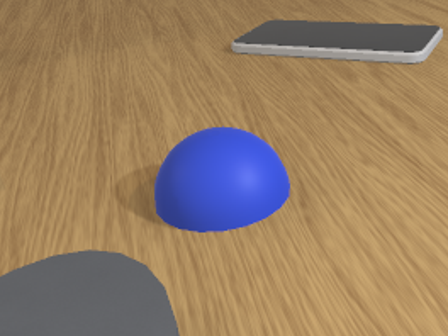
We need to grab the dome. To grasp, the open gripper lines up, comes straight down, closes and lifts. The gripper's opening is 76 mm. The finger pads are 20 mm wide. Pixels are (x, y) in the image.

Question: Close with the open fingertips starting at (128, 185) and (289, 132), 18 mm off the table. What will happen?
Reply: It slips out of the fingers as they lift.
